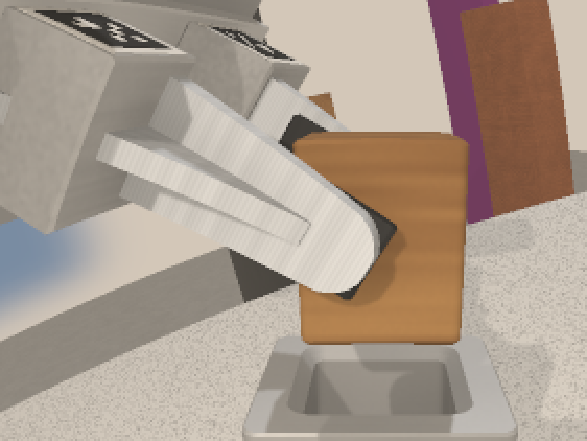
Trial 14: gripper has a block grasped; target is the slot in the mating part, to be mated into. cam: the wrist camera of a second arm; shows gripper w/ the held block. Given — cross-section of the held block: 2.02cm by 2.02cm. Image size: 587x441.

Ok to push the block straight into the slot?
Yes. It's lined up and straight, so slide it straight in.

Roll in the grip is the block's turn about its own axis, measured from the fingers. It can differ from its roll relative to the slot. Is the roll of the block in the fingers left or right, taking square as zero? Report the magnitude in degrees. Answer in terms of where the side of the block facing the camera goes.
Right, 13 degrees
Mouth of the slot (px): (380, 375)
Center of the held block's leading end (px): (380, 319)
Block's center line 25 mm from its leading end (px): (380, 139)
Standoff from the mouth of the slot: 8.7 mm
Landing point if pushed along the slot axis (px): (380, 375)
